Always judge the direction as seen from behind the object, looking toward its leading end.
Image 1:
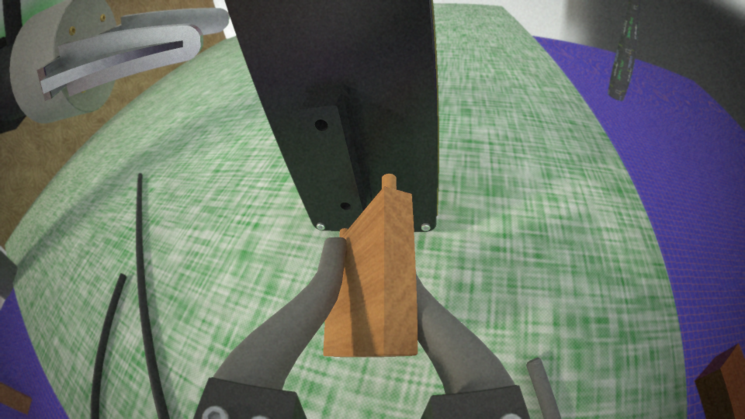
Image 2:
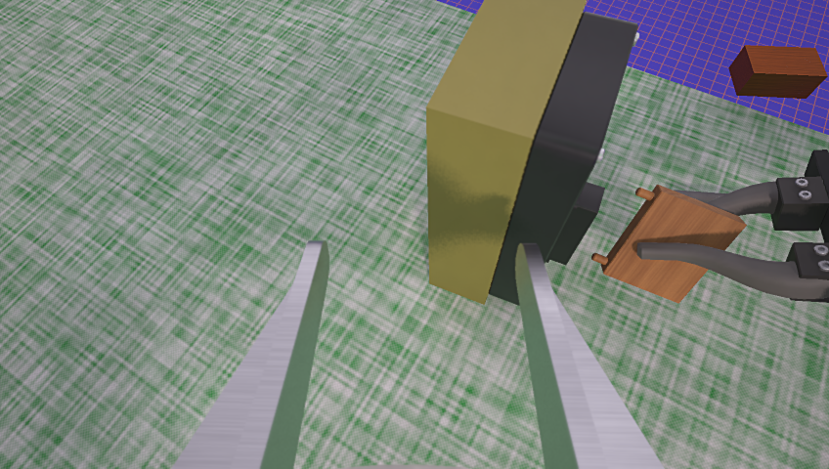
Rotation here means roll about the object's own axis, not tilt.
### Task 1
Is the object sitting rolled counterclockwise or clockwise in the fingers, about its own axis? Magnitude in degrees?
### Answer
Clockwise, 22°
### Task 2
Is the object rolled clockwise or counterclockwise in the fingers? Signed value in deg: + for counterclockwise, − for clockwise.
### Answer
-22
